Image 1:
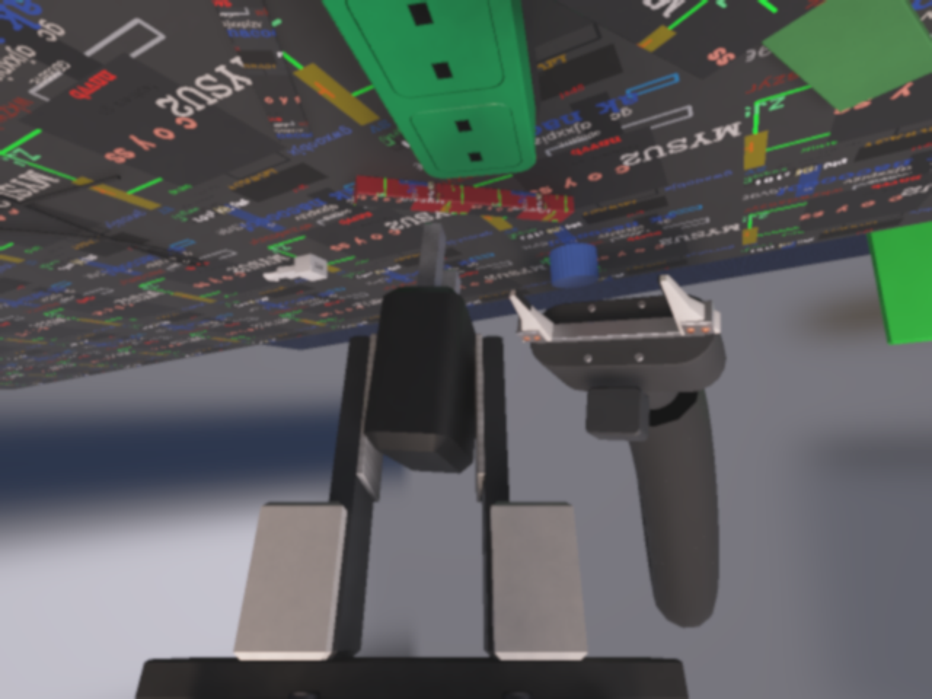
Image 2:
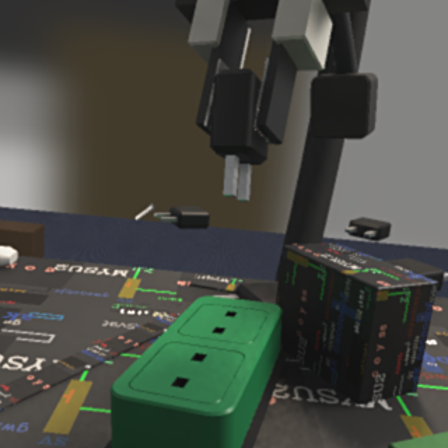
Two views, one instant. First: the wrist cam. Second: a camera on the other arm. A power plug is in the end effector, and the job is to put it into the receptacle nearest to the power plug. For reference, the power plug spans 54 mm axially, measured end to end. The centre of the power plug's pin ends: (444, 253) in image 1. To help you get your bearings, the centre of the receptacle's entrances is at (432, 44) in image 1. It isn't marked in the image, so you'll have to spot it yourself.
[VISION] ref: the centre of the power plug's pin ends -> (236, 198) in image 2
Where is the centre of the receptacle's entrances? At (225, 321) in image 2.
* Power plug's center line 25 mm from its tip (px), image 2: (240, 143)
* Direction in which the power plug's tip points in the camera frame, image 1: [0.08, -0.93, 0.35]
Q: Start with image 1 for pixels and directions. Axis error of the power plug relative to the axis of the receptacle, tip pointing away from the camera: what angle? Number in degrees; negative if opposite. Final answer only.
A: 12
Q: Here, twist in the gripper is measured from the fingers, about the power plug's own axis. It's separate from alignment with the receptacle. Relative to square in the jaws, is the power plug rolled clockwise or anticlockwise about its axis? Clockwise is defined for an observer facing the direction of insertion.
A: Anticlockwise
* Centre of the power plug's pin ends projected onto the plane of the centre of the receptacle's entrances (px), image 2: (233, 323)
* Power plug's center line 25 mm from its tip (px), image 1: (435, 343)
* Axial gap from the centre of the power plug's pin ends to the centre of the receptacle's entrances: 59 mm
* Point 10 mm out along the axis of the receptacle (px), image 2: (225, 301)
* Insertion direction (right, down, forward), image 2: [-0.01, 0.98, 0.20]
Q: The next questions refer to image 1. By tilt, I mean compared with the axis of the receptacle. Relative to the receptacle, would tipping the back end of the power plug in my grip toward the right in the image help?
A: Yes
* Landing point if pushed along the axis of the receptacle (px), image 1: (448, 45)
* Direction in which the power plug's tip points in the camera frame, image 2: [-0.07, 1.00, -0.02]
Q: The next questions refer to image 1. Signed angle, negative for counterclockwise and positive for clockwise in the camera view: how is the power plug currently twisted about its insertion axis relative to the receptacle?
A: 3°
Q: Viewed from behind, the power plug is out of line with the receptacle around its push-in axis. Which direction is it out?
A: Clockwise
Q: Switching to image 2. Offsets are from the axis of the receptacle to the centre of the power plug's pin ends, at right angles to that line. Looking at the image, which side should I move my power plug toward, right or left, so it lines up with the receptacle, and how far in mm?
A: Left, 4 mm
